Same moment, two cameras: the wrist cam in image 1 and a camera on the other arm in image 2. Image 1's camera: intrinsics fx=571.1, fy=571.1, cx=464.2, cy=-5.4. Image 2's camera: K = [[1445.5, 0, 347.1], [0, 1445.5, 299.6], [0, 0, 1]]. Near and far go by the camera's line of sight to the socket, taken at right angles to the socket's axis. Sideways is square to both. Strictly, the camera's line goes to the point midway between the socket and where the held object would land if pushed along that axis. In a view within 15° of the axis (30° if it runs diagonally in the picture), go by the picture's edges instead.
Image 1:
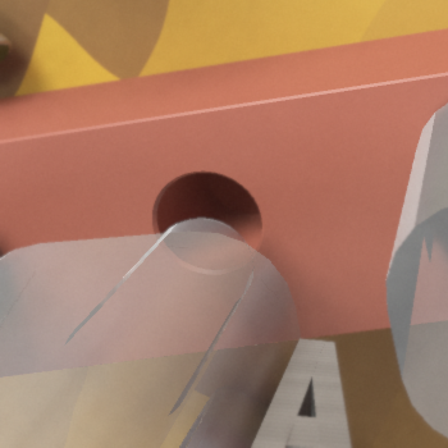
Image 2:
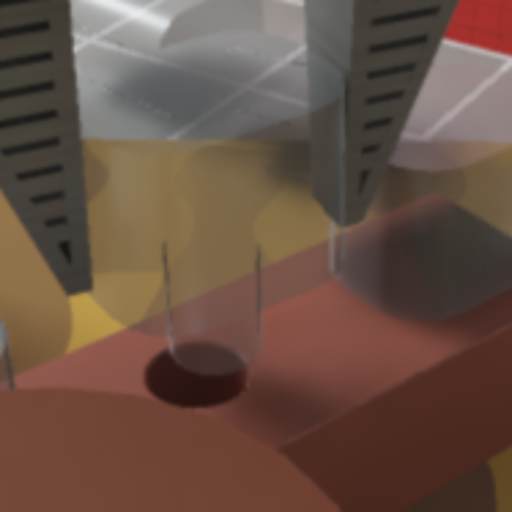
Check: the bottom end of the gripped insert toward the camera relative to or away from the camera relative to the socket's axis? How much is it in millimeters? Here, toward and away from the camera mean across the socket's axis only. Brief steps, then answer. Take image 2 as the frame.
Image 2: tip at [216, 348], socket at [198, 373]
Image 1: tip at [206, 261], socket at [207, 223]
Let g be the gap along the axis, d the offset away from image 2's camera, and s the offset to the right in image 2
s ≈ 3.2 mm
In image 2 it looks 3.9 mm out along the axis: 0.79 g + 0.62 d - 0.01 s = 3.9
In image 1 it looks 4.1 mm out along the axis: 0.64 g - 0.74 d - 0.21 s = 4.1
Solving: g = 6.0 mm, d = -1.3 mm
Answer: 1.3 mm toward

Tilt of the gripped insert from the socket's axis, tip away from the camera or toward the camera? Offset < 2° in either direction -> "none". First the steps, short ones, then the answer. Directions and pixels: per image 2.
If it were straight, the gripped insert would be seen about 53° from end-on
It's seen about 53° from end-on
Its back end leans 53 - 53 = 0°
Answer: none

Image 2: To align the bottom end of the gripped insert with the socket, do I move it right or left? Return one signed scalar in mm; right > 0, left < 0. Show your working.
Tip at [216, 348], socket at [198, 373]
Gap along the axis ≈ 6.0 mm
Pushed straight in, it lands at [217, 377]
Its miss has a component of 19.3 px right
Scale that way ≈ 6.11 px/mm
Offset = 19.3 / 6.11 = 3.2 mm
Answer: -3.2
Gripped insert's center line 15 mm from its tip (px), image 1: [148, 339]
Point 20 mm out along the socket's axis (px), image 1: [132, 315]
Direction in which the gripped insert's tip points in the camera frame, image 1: [0.03, -0.18, 0.98]
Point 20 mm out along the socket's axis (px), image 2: [192, 273]
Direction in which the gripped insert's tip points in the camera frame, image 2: [-0.01, 0.82, 0.58]
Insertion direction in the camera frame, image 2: [-0.01, 0.82, 0.58]
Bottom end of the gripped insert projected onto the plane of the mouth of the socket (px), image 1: [223, 238]
